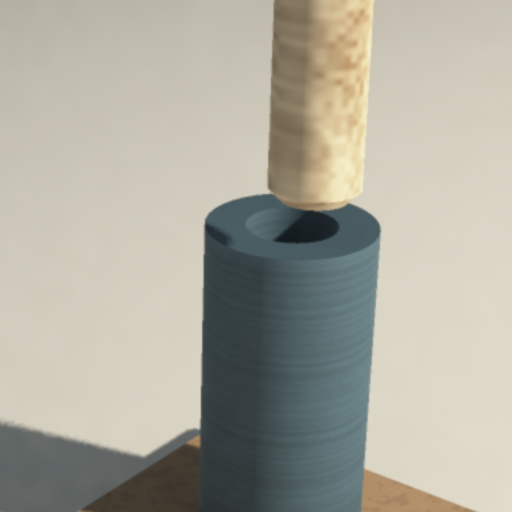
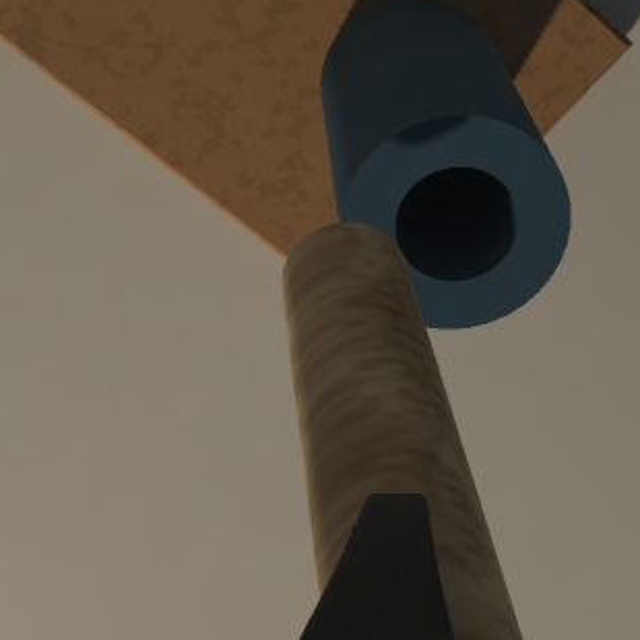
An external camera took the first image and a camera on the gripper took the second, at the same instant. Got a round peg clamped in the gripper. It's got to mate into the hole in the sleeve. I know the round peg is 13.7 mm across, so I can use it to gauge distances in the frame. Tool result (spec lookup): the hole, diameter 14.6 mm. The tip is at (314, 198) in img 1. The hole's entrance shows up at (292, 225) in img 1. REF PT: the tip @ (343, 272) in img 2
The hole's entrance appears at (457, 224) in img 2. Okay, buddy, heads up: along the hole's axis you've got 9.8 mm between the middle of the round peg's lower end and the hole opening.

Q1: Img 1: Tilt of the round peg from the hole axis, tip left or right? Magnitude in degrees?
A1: 0°

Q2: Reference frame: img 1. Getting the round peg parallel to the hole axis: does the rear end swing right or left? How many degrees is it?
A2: 0°

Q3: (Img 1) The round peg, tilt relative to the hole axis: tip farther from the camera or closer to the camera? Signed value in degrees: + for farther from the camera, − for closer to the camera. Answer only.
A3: -2

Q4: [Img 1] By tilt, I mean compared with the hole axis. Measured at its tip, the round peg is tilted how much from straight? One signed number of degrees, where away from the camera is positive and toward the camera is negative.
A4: -2°

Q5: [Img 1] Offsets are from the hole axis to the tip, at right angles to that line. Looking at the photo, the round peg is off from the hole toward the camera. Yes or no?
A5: Yes

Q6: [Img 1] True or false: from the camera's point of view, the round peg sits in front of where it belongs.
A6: True
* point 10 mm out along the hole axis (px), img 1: (295, 164)
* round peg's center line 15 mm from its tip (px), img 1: (318, 98)
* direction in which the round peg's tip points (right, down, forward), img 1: [-0.02, 0.92, 0.40]
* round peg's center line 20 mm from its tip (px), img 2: (363, 364)
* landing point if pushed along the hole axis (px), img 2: (338, 235)
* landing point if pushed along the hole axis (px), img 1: (310, 260)
